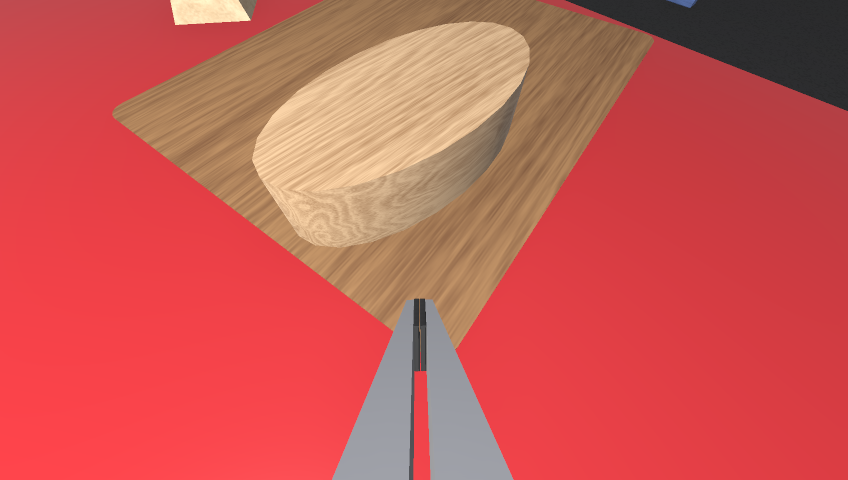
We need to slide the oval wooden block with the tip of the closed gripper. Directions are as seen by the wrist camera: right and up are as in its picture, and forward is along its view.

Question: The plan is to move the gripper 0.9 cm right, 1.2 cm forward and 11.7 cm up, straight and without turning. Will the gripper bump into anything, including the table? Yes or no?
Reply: Yes

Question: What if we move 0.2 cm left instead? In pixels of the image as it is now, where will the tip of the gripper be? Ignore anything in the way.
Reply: (413, 318)

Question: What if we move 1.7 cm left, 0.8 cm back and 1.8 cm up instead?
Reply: (369, 271)
